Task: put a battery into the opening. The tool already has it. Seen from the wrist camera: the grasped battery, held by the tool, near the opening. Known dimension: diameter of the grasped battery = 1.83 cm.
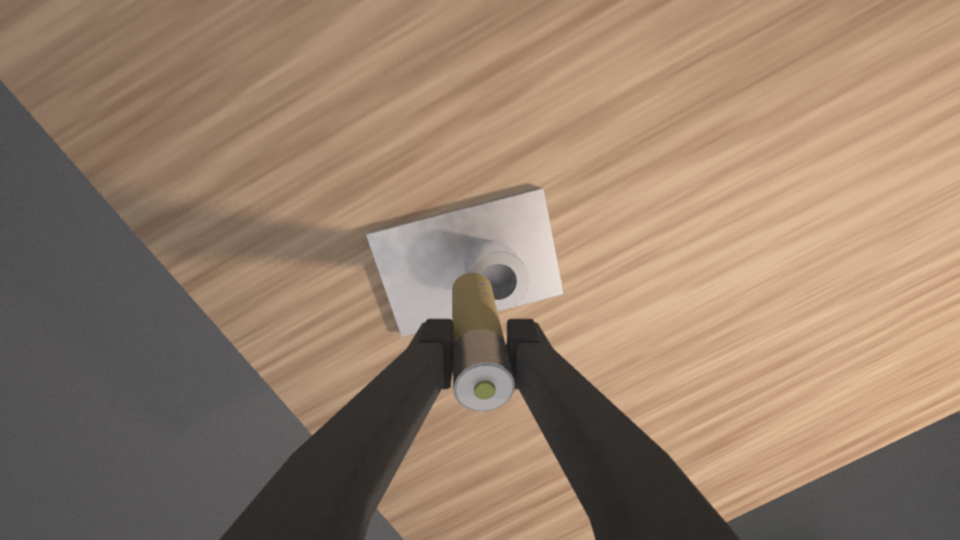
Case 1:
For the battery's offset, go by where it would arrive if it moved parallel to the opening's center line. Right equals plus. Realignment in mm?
13.1 mm
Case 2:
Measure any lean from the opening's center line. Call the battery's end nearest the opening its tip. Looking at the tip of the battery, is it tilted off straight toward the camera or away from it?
Toward
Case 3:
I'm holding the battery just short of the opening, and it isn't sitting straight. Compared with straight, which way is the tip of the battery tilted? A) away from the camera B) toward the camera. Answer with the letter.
B
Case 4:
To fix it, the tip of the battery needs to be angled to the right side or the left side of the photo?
It needs to be angled to the left side.
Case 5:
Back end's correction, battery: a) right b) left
a
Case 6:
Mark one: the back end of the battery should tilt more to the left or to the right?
right
